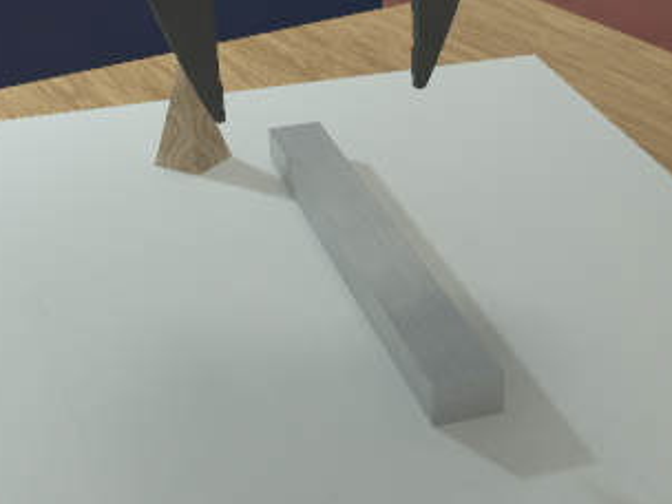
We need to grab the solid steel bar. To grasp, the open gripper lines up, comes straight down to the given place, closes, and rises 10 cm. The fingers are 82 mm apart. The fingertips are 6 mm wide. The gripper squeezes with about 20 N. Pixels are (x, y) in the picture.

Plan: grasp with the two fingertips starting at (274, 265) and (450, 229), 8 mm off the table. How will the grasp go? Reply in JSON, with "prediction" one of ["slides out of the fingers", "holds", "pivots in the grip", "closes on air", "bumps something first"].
{"prediction": "holds"}
